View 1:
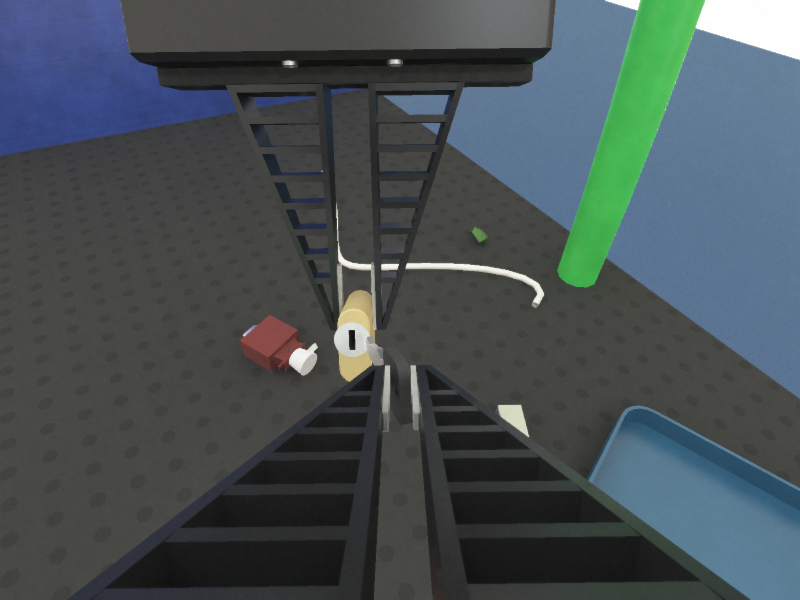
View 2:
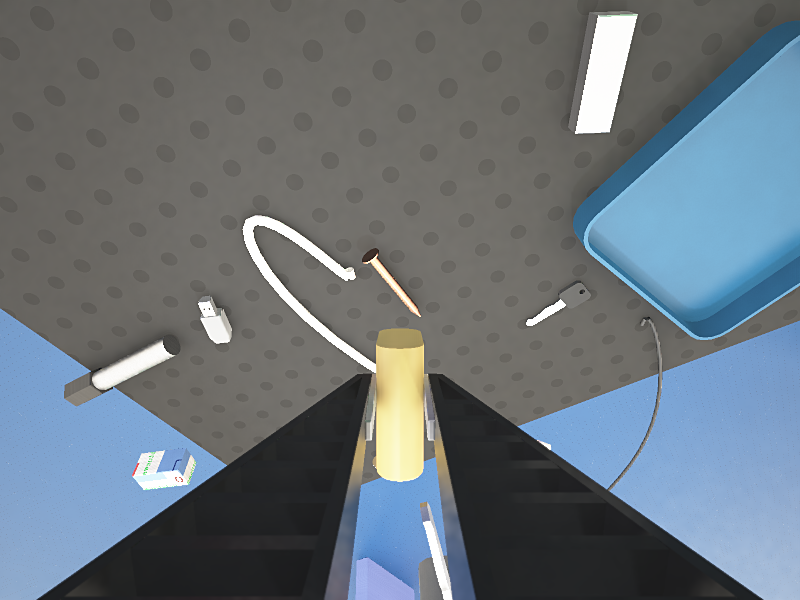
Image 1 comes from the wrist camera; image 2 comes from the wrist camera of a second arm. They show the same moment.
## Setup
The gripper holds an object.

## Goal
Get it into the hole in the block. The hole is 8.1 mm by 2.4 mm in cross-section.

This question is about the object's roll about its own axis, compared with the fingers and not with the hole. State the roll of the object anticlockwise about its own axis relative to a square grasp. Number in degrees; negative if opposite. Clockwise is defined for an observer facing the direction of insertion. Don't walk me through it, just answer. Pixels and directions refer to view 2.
3

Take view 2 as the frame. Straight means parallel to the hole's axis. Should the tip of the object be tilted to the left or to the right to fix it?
The tip should be tilted to the right.

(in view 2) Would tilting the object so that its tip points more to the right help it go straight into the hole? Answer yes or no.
yes

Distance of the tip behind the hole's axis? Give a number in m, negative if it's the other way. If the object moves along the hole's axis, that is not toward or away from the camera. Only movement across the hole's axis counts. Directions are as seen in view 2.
-0.0024
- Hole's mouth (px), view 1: (352, 339)
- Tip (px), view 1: (369, 342)
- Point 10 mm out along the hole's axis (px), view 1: (349, 348)
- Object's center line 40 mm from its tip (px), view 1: (397, 385)
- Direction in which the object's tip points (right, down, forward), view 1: [-0.26, -0.21, 0.94]
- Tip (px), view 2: (423, 504)
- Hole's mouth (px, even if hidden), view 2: (397, 461)
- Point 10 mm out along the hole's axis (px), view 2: (397, 495)
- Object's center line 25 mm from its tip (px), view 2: (446, 587)
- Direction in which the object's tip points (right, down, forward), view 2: [-0.26, -0.96, -0.10]
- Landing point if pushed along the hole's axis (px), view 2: (423, 465)
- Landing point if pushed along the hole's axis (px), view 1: (370, 333)

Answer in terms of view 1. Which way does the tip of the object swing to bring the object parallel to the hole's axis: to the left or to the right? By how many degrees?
Right, 14°

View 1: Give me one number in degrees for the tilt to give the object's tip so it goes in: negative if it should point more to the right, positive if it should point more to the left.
-14°
